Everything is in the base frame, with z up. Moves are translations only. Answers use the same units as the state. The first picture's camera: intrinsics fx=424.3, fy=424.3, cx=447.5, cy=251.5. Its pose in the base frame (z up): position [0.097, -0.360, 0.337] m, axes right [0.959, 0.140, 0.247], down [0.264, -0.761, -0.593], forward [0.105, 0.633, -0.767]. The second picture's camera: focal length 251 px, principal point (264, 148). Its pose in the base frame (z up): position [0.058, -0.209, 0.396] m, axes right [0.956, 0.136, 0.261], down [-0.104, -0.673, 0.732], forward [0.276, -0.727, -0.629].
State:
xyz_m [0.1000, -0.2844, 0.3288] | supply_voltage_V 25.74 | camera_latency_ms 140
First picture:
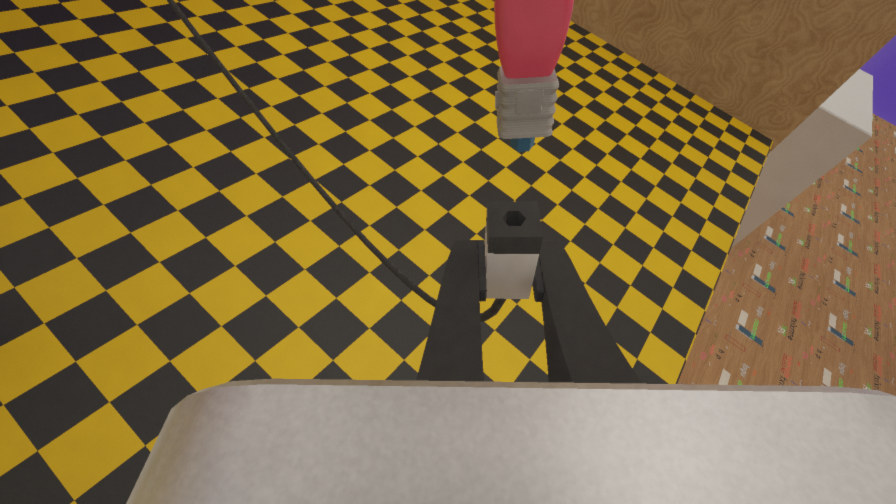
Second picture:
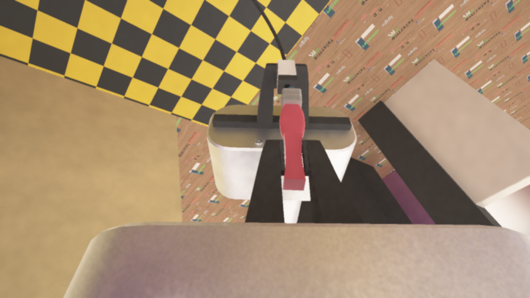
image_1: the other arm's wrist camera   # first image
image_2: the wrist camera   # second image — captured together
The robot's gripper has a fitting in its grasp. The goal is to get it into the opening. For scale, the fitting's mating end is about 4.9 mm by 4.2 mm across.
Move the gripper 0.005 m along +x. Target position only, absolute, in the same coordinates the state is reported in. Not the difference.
[0.1050, -0.2844, 0.3288]

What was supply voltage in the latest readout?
25.74 V

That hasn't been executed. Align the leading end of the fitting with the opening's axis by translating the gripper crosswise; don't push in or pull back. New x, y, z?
[0.1000, -0.2921, 0.3287]
